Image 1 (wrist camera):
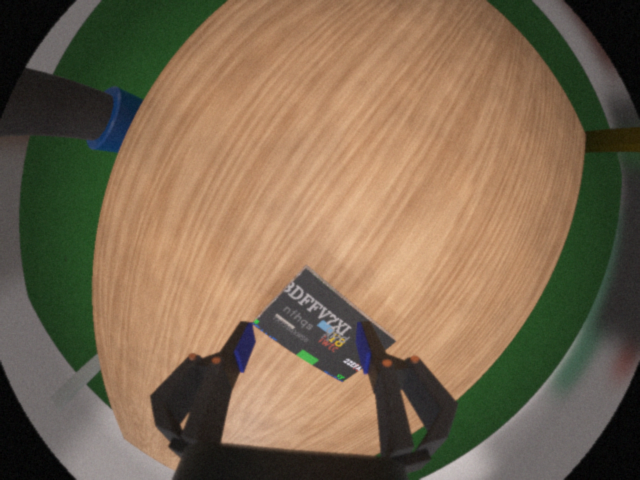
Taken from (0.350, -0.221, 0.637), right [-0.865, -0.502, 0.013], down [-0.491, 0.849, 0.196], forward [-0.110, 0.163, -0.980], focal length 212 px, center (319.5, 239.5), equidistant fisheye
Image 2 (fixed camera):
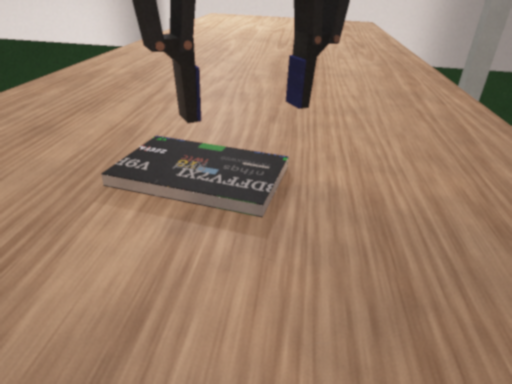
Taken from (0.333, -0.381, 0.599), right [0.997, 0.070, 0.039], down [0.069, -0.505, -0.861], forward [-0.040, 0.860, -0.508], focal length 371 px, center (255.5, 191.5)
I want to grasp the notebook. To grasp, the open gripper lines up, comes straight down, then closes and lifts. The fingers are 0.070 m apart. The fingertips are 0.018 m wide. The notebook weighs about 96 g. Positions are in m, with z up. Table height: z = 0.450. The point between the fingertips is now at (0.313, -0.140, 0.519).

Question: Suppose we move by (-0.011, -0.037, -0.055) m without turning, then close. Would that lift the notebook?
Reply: No.

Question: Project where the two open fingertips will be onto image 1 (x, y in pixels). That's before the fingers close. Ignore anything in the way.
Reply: (299, 271) and (378, 269)

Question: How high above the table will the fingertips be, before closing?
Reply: 0.014 m

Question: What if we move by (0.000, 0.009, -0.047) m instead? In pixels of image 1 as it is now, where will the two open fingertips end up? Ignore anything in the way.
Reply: (264, 308) and (342, 308)

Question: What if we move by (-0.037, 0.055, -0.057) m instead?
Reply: (280, 351) and (346, 350)

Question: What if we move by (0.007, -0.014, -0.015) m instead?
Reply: (258, 302) and (355, 302)

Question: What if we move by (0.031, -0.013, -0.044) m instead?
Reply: (242, 274) and (324, 274)

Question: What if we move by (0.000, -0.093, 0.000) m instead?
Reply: (322, 212) and (434, 213)

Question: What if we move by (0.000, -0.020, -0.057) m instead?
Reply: (279, 279) and (357, 278)

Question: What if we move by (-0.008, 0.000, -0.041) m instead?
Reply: (274, 308) and (355, 307)

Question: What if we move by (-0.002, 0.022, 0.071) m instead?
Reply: (214, 430) and (353, 441)
